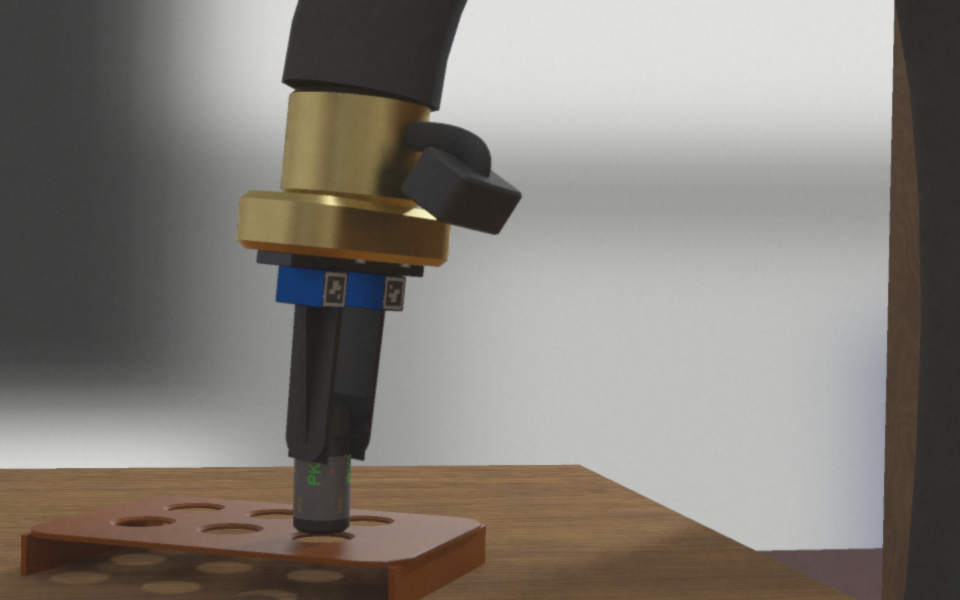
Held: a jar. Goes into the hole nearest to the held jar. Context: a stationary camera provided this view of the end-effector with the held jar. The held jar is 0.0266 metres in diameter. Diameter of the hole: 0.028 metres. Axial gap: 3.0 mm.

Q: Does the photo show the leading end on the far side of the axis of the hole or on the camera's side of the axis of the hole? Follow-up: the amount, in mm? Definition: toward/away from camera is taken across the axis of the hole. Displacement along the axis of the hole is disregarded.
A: Hard to tell from this view: probably between 4.0 mm to the camera's side and 7.0 mm to the far side. A closer look or another angle would help.
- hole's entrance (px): (321, 536)
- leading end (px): (321, 530)
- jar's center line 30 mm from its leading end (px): (322, 466)
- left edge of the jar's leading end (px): (297, 530)
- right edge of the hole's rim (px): (351, 536)
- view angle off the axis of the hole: 80 degrees
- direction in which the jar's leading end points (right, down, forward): [-0.02, 1.00, 0.01]
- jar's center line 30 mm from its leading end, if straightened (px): (322, 466)
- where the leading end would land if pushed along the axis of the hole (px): (321, 536)
